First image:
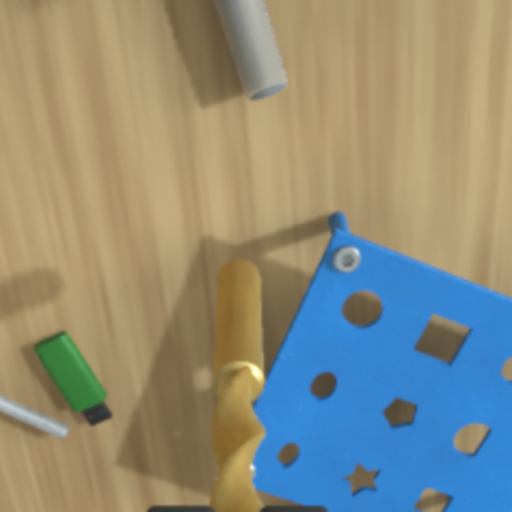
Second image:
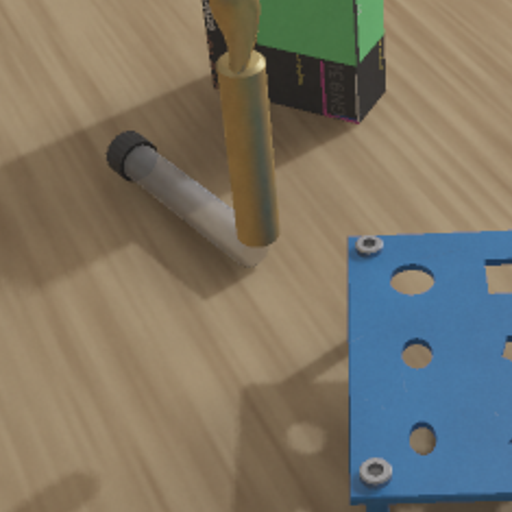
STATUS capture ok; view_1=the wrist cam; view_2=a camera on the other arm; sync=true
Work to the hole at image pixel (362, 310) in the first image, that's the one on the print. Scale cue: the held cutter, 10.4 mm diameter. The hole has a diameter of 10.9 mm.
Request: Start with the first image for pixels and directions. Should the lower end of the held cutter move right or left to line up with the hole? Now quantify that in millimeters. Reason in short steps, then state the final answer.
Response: Leading end at (238, 277), hole at (362, 310)
Gap along the axis ≈ 14.3 mm
Pushed straight in, it lands at (238, 255)
Its miss has a component of 115.2 px left
Scale that way ≈ 3.86 px/mm
Offset = 115.2 / 3.86 = 29.8 mm
Final answer: 29.8 mm right
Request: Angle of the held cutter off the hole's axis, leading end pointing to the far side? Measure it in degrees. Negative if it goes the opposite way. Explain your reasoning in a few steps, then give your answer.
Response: Leading end at (238, 277)
50 mm back along its center line: (238, 383)
If it were straight, that would be at (238, 373)
The difference has a component of 10.4 px to the far side
At about 4.41 px/mm, that's 10.4 / 4.41 = 2.4 mm
Its rear end leans asin(2.4 / 50) = 3° that way, so its leading end points to the near side
Final answer: -3
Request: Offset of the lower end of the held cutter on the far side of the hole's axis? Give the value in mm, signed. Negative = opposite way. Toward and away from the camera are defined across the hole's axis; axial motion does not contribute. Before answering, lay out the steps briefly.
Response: The first image: leading end at (238, 277), hole at (362, 310)
The second image: leading end at (258, 235), hole at (412, 279)
Let g be the gap along the axis, d the offset away from the first image's camera, and s the offset to the right in the first image
s ≈ -29.9 mm
In the first image it looks -15.8 mm out along the axis: 0.42 g + 0.9 d + 0.12 s = -15.8
In the second image it looks 10.9 mm out along the axis: 0.73 g - 0.57 d + 0.37 s = 10.9
Solving: g = 14.3 mm, d = -20.2 mm
Final answer: -20.2
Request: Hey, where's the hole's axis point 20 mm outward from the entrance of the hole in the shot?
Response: (370, 343)
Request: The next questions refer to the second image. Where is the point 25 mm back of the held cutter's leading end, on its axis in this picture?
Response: (250, 154)
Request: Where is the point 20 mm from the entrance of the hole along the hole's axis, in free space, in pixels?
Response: (410, 215)
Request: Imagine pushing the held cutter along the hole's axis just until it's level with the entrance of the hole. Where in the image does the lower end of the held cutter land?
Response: (264, 279)
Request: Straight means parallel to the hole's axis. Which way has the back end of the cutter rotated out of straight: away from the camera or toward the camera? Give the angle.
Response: Toward the camera, 3°
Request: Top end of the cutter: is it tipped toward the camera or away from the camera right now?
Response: toward
